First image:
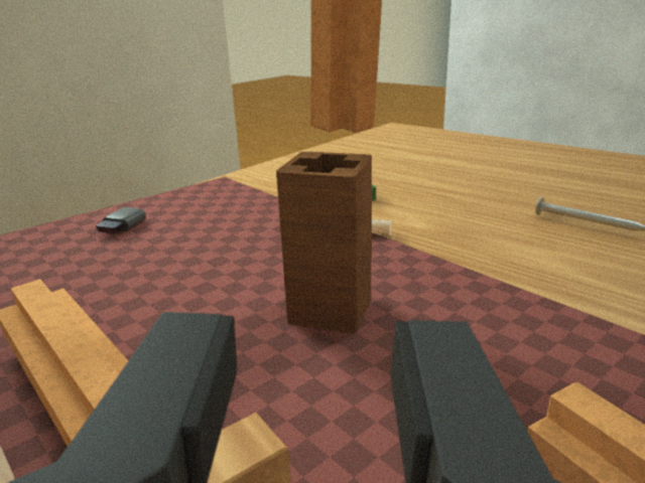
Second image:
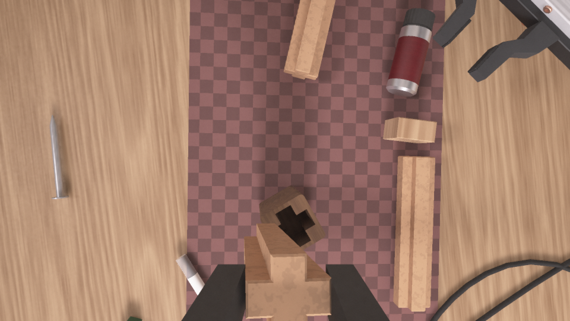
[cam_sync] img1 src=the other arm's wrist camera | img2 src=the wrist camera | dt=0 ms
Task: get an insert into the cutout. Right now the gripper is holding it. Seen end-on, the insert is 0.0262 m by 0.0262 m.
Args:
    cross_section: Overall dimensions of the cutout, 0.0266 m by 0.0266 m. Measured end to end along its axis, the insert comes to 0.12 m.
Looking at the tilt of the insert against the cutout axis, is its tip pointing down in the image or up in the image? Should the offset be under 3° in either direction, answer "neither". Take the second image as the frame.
down

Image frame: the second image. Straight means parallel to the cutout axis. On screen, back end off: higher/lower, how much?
Higher, 6°

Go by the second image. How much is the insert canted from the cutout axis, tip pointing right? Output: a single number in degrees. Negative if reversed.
-2

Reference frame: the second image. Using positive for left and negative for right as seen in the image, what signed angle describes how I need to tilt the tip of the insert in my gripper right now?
-2°

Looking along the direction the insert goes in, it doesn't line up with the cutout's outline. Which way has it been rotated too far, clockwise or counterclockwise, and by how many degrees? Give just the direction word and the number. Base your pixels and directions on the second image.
clockwise 30

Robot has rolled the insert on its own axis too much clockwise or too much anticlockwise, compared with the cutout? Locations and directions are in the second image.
clockwise

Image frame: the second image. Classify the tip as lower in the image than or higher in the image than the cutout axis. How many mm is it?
8.3 mm lower

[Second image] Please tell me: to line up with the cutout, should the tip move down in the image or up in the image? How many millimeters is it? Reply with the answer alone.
8.3 mm up
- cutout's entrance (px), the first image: (325, 162)
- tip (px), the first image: (342, 123)
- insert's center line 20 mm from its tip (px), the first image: (343, 75)
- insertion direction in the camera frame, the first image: [0.03, 0.91, 0.41]
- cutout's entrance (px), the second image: (293, 227)
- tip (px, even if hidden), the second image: (265, 245)
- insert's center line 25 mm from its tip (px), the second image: (268, 251)
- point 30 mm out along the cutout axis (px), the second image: (298, 237)
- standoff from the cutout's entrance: 11.8 mm
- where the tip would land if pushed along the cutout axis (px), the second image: (265, 240)
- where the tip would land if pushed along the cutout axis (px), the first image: (342, 150)

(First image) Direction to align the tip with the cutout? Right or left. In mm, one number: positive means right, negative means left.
-7.2

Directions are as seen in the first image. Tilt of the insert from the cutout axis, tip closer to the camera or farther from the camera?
farther
